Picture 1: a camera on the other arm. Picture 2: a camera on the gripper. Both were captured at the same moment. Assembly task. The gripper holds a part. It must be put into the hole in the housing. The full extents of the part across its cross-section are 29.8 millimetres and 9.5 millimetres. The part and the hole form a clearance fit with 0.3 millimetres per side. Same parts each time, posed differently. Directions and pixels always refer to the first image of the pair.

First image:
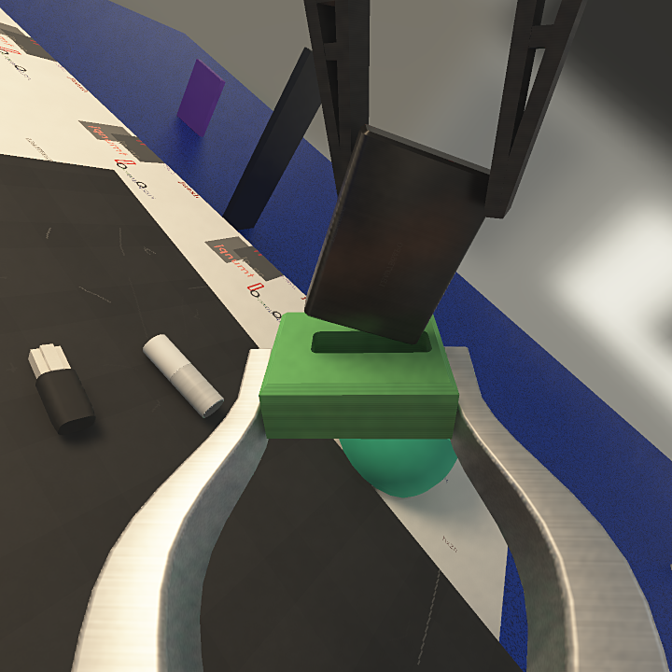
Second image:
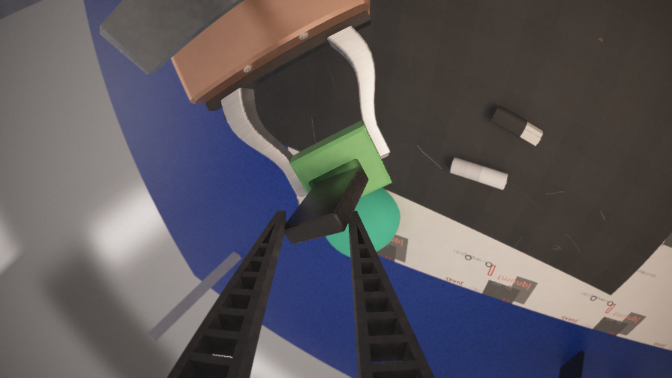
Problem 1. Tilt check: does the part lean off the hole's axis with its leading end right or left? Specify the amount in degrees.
20.1° left
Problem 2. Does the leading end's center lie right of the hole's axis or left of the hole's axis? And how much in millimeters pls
3 mm left
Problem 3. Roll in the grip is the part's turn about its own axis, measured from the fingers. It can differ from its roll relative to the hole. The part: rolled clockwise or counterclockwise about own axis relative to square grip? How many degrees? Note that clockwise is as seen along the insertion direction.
30.7° counterclockwise
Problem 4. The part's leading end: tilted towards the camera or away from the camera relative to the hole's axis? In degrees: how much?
1.3° away
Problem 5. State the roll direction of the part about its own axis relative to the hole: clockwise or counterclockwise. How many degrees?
1.6° counterclockwise
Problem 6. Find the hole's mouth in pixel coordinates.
(370, 341)
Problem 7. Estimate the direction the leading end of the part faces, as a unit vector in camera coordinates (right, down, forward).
[-0.31, 0.77, 0.56]

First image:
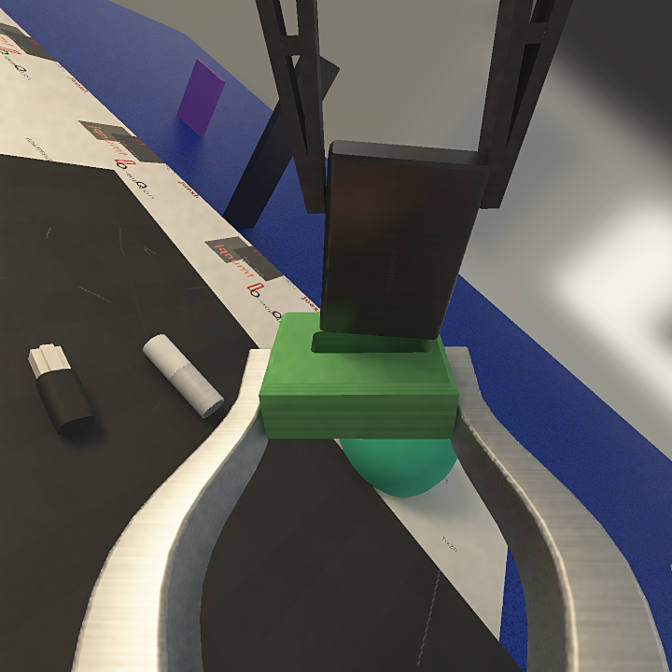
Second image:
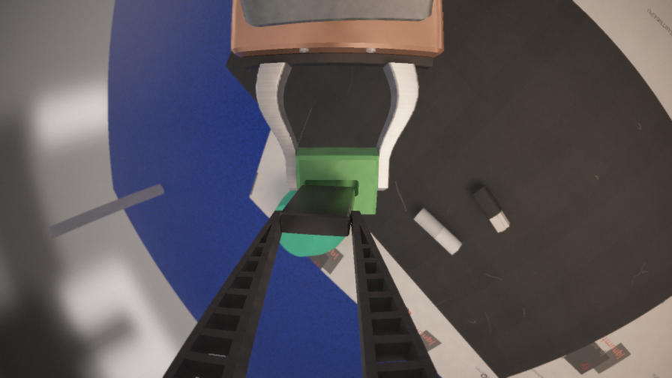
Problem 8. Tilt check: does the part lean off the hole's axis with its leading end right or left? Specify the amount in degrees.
6.7° left
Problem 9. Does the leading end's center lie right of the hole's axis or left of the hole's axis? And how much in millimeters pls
2 mm right
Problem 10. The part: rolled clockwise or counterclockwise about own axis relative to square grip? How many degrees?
0.5° clockwise
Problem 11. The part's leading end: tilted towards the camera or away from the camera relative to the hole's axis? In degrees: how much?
8.4° away
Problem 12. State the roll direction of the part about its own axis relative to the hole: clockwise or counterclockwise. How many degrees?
0.0°
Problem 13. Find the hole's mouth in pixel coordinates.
(370, 341)
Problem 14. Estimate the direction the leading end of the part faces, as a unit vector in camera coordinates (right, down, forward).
[-0.07, 0.74, 0.67]

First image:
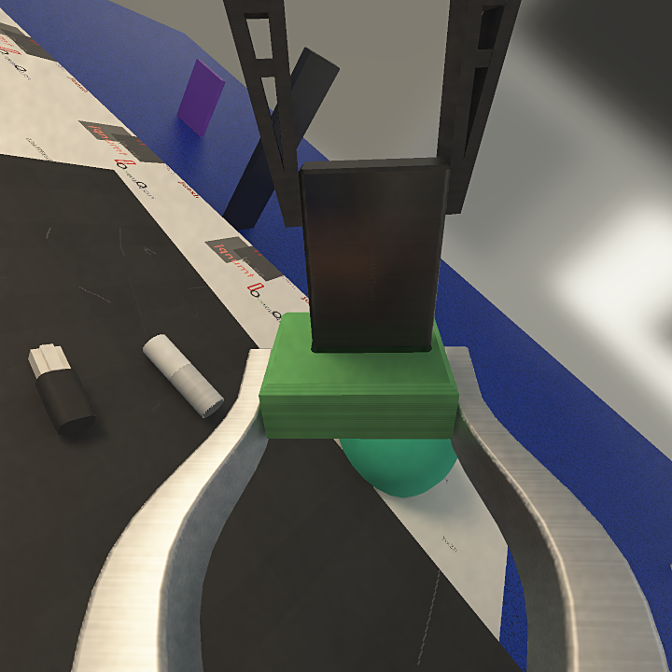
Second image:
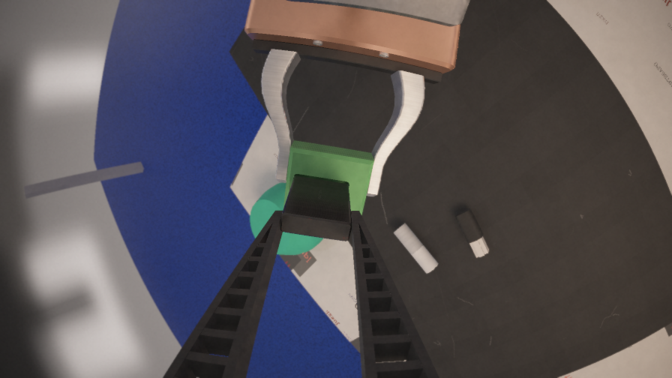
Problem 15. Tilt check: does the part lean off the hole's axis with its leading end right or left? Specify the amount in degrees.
0.0°
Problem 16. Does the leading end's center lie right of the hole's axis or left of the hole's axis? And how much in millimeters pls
0 mm
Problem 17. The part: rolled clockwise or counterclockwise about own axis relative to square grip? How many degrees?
9.7° clockwise
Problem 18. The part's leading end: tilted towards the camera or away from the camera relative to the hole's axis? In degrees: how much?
0.2° away
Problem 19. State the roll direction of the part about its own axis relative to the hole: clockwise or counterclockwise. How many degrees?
0.0°
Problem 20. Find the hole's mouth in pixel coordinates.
(370, 341)
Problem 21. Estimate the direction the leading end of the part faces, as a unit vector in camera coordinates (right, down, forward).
[0.04, 0.83, 0.55]

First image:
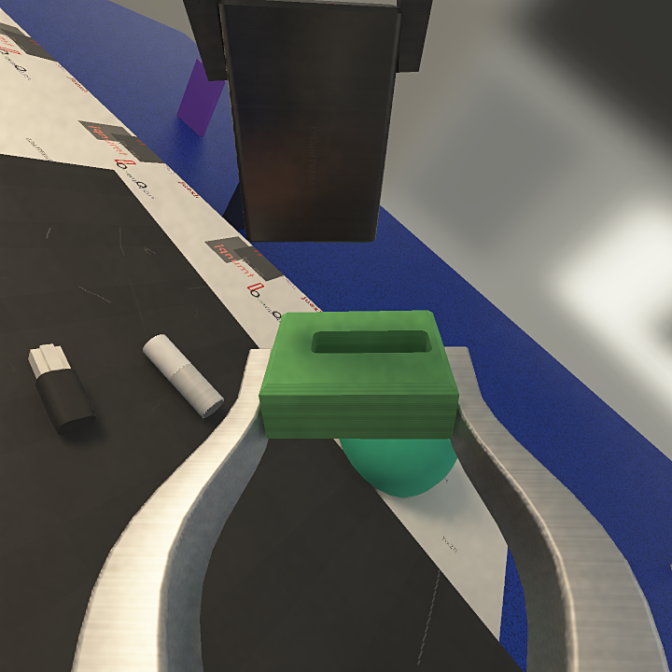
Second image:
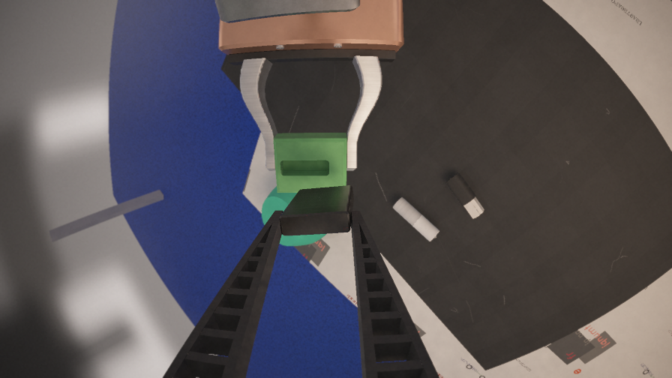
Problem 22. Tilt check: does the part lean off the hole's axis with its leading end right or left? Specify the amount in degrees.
4.8° left
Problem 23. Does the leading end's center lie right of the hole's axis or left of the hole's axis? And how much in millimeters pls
14 mm left
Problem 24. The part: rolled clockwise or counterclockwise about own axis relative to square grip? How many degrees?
6.3° counterclockwise
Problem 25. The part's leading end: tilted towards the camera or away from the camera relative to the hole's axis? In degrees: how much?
8.9° away
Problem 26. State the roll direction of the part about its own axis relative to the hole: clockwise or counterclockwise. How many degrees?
6.6° counterclockwise
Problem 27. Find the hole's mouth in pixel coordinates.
(370, 341)
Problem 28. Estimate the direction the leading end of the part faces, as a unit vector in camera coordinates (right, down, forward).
[-0.05, 0.74, 0.67]
